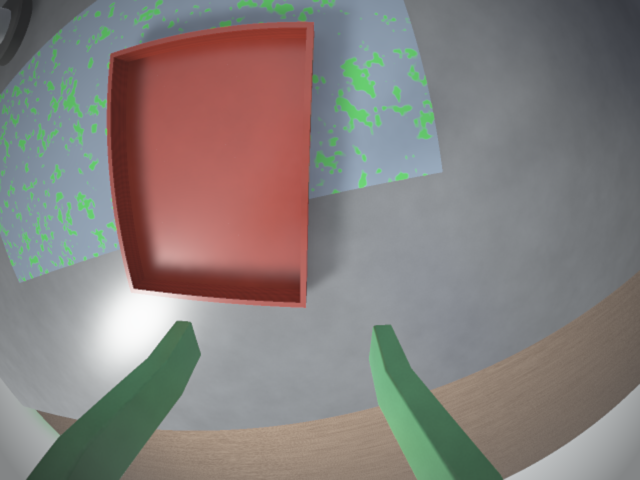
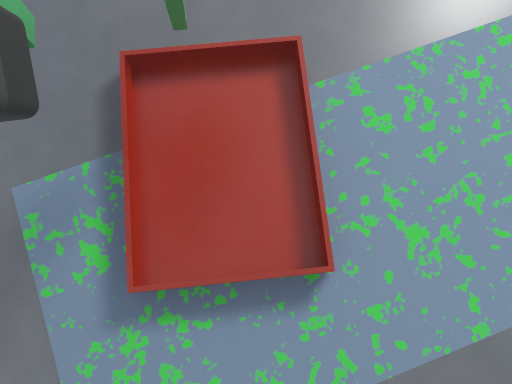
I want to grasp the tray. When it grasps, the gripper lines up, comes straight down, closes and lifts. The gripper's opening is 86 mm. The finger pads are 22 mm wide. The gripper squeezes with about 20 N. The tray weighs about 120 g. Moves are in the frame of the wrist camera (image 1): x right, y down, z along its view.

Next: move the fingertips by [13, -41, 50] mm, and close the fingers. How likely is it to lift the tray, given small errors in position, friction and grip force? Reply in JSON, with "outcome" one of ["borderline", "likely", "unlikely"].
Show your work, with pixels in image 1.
Open fingertips: [243, 253] and [377, 253]
Their height above the table: 26 mm
Way in: clear.
Between the pads: nothing. They close 4 mm short of it.
Answer: {"outcome": "unlikely"}

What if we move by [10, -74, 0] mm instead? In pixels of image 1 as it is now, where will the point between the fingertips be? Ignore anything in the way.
[300, 186]

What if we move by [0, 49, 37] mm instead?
[290, 392]
